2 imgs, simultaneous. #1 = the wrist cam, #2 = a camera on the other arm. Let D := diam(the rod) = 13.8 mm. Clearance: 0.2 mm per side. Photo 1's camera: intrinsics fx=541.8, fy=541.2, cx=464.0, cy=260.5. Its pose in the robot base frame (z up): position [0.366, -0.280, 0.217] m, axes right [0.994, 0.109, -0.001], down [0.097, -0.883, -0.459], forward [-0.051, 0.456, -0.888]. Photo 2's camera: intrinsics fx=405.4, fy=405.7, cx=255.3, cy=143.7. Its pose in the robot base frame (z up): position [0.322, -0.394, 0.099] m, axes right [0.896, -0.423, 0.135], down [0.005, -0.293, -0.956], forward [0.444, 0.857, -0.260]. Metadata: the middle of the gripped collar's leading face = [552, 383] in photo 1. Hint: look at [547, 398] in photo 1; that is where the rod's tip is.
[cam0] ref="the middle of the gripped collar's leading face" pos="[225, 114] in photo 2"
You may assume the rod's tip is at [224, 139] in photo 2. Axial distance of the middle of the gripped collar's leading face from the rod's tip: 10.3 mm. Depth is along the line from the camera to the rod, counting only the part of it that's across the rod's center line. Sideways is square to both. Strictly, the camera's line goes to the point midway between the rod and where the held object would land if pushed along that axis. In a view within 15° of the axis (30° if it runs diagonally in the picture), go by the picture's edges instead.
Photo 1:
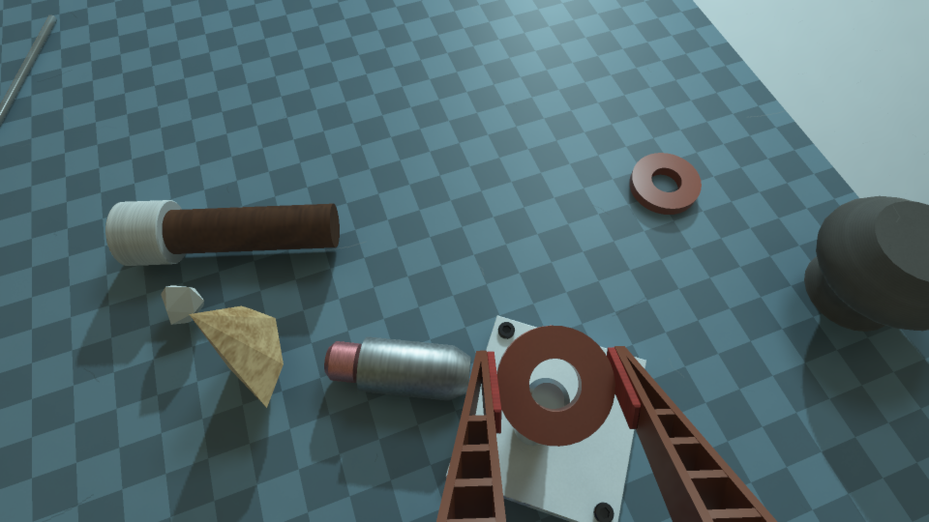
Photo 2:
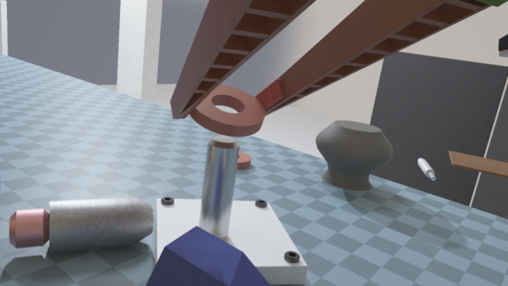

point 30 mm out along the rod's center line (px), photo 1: [564, 370]
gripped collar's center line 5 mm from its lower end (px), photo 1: [555, 384]
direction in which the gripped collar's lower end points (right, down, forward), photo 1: [0.03, 0.12, 0.99]
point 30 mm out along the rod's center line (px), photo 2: [232, 68]
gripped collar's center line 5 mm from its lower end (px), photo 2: [228, 104]
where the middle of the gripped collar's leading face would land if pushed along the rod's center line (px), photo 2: [222, 138]
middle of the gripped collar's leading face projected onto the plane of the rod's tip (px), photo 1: [548, 391]
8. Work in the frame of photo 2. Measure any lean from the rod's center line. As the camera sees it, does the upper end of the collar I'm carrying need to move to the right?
No
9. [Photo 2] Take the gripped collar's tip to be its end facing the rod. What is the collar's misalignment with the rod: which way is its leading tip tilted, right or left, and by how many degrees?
Left, 8 degrees
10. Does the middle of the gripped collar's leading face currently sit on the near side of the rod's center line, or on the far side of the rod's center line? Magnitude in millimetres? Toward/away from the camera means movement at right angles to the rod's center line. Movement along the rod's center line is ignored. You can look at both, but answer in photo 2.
far side, 1.9 mm
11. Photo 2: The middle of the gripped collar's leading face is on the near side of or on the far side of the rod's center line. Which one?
far side
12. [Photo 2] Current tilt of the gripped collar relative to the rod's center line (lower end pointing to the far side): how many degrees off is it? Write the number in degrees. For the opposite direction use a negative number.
19
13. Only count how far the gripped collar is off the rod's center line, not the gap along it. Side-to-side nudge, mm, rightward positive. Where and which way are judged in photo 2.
0.9 mm
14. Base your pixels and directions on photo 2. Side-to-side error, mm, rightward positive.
-0.9 mm
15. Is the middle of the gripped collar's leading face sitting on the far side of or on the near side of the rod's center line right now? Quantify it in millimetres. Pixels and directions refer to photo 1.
far side, 1.8 mm
